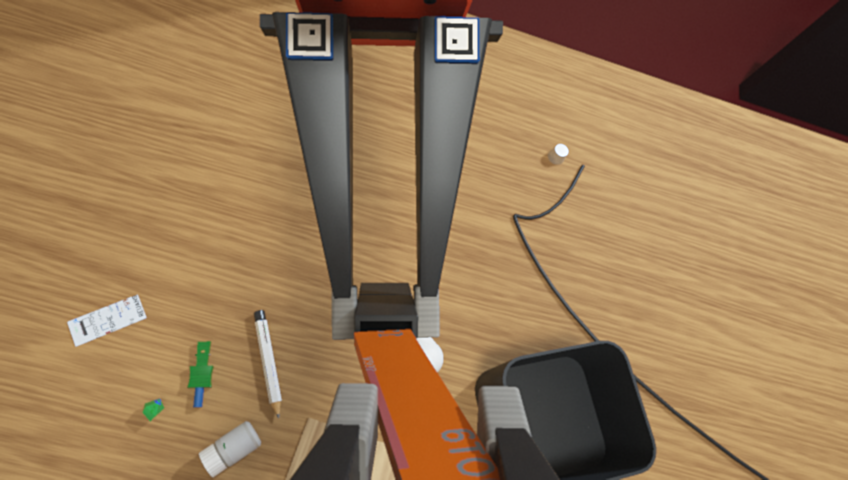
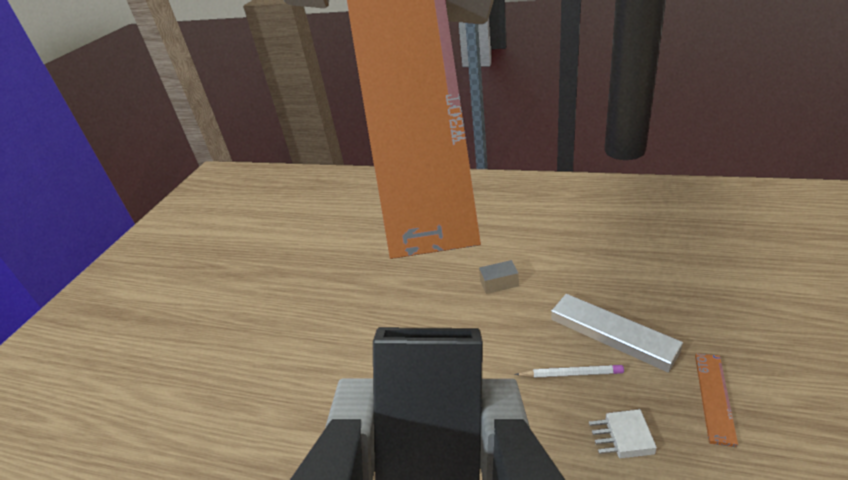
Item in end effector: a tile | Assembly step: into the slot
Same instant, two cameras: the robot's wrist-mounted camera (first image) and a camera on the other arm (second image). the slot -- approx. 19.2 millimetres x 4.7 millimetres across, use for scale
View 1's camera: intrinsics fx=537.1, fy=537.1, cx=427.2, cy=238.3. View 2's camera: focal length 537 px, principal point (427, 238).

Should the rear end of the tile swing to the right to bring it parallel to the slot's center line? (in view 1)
no

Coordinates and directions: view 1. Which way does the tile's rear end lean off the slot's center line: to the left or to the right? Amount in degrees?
right, 9°

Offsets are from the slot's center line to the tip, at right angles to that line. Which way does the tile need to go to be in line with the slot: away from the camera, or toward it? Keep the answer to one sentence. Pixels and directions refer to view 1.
It needs to go away from the camera.

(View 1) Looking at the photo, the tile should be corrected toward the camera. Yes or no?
No

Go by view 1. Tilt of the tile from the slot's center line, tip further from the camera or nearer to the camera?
nearer

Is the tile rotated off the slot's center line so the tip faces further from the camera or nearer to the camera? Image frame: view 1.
nearer

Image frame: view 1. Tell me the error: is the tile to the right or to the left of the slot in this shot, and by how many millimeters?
To the left, 1.5 millimeters

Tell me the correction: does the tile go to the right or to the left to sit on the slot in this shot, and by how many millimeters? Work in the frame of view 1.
To the right, 1.5 millimeters
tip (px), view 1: (382, 337)
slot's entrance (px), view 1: (386, 327)
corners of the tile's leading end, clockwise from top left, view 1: (354, 332), (410, 329), (410, 341), (353, 345)
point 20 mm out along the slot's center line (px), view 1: (387, 343)
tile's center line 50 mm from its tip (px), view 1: (416, 409)
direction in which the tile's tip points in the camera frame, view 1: [-0.24, -0.18, 0.95]
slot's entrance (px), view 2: (428, 334)
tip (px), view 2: (435, 250)
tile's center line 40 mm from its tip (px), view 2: (404, 54)
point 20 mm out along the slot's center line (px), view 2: (428, 243)
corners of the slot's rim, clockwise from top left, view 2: (385, 329), (471, 330), (472, 338), (383, 337)
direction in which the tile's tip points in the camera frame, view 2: [0.16, 0.98, 0.11]
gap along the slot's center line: 18.9 mm
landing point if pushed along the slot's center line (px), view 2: (435, 337)
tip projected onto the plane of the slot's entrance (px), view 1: (382, 322)

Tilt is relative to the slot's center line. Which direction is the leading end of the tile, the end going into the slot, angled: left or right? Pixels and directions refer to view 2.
right

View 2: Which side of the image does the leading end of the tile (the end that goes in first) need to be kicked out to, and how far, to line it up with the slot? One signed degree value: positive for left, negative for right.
9°

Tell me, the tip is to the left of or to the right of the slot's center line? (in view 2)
right

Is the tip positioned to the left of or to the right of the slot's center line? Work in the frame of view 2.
right
